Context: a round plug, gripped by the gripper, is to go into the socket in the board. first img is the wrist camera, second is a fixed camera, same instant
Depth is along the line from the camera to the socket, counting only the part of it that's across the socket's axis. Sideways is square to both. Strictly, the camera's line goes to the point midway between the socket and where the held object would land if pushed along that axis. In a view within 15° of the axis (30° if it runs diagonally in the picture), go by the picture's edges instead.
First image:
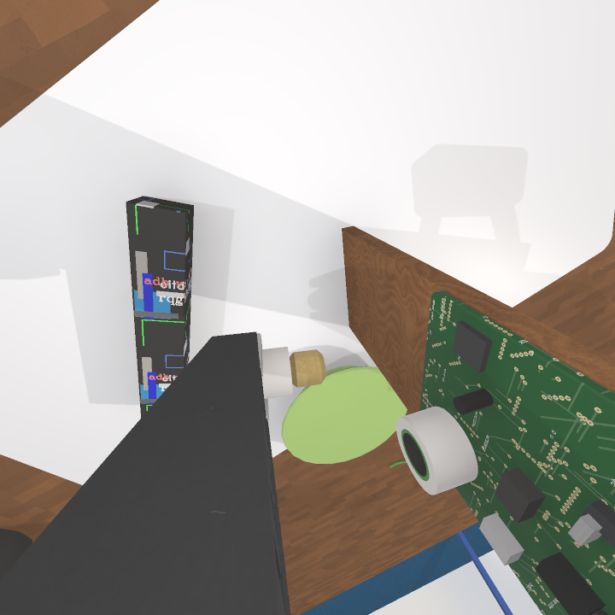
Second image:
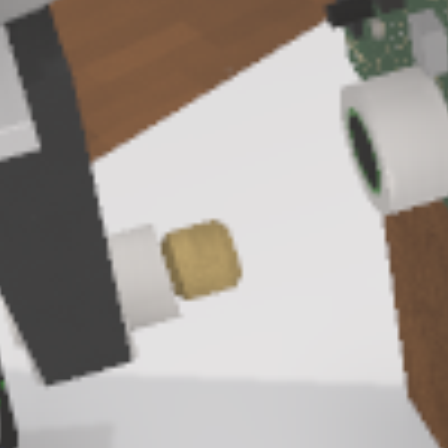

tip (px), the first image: (323, 366)
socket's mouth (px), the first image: (414, 453)
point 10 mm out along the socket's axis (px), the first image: (389, 462)
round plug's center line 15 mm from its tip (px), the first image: (287, 370)
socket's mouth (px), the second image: (364, 151)
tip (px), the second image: (235, 250)
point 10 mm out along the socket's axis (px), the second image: (314, 166)
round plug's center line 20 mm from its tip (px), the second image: (137, 278)
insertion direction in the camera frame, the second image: [0.89, -0.31, 0.34]
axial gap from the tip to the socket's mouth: 22.6 mm
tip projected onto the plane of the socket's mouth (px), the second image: (341, 217)
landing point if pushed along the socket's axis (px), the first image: (373, 351)
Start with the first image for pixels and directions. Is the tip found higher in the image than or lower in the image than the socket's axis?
higher
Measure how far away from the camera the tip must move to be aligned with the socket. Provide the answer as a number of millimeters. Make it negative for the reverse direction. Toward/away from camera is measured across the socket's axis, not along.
-0.6
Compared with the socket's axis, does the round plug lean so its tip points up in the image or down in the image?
down
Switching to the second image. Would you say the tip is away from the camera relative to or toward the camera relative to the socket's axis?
away
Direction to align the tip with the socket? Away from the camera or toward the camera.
toward
